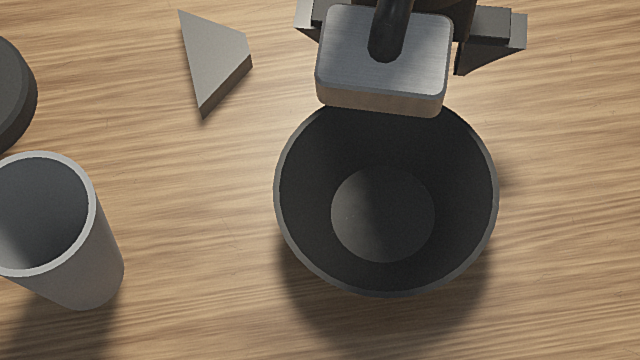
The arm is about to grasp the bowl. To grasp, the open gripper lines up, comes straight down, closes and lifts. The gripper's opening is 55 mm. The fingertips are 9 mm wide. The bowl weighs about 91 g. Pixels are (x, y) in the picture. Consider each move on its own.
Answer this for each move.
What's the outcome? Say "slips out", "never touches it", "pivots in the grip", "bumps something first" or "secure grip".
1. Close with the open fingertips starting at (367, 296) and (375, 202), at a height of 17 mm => bumps something first
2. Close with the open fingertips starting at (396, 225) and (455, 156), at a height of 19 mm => bumps something first
